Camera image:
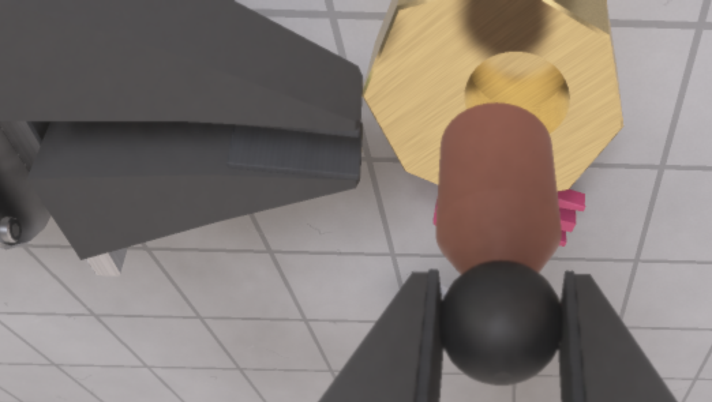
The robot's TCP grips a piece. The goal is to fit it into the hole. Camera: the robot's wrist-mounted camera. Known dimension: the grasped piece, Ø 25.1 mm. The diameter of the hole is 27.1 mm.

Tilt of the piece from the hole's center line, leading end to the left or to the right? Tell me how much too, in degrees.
Left, 3 deg
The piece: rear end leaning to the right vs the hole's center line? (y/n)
Yes
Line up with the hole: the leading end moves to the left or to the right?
Right
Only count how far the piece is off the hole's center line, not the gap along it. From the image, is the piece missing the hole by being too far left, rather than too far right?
Yes
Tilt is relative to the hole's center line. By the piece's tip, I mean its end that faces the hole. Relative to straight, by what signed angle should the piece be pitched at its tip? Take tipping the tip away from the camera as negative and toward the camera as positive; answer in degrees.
+2°
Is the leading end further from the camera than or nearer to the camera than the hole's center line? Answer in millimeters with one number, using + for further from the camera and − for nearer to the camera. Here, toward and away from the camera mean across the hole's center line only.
-5.7
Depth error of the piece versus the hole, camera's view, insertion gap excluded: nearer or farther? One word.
nearer
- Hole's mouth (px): (517, 100)
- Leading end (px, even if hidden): (496, 150)
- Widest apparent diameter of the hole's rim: 105 px
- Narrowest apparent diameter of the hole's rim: 91 px
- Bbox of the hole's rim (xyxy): [464, 51, 569, 143]
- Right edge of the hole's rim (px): (569, 104)
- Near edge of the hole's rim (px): (520, 51)
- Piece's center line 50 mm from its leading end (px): (501, 333)
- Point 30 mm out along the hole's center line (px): (514, 182)
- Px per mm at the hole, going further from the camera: 3.4
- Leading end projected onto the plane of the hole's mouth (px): (500, 79)
